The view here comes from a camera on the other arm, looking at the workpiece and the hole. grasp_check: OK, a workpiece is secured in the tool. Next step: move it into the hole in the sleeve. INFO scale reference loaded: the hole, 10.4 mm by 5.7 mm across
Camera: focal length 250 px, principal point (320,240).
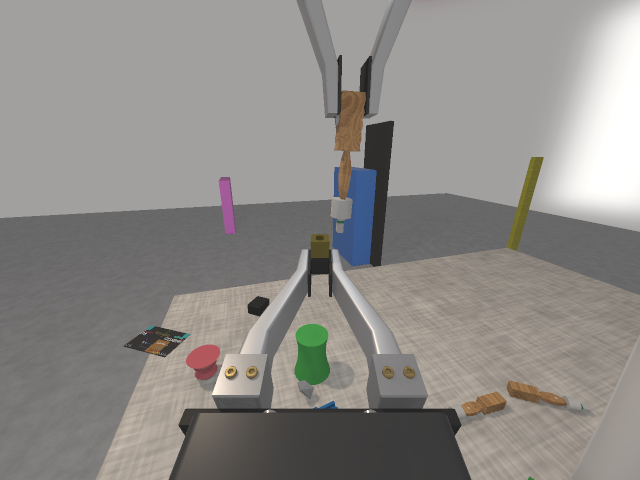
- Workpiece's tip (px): (339,231)
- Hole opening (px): (319,237)
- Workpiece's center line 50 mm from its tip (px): (346,153)
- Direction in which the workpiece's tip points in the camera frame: [-0.06, 0.95, 0.32]
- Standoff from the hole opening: 3.9 mm
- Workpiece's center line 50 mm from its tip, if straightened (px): (341,153)
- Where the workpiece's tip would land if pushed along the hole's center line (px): (339,236)
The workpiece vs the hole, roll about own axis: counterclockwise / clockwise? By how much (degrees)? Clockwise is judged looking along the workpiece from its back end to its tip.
Can't tell exactly from this view: somewhere between 4° clockwise and 32° counterclockwise. A closer look or another angle would help.
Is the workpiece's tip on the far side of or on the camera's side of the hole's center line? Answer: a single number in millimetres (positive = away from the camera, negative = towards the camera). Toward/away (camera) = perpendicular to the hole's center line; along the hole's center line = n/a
3.1
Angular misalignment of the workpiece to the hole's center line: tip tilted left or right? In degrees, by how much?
Left, 4°
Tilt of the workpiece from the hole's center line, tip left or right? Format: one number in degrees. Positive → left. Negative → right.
4
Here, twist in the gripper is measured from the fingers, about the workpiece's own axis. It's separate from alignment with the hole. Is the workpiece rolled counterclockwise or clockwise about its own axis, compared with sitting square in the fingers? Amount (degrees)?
Hard to tell from this view: somewhere between 24° clockwise and 11° counterclockwise. A closer look or another angle would help.
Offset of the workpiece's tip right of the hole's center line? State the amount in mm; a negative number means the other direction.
13.0
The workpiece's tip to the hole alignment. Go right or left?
Left
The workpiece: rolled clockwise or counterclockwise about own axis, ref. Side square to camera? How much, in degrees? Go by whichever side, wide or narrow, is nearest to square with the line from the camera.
Unclear from this view: probably between 8° clockwise and 27° counterclockwise. A closer look or another angle would help.
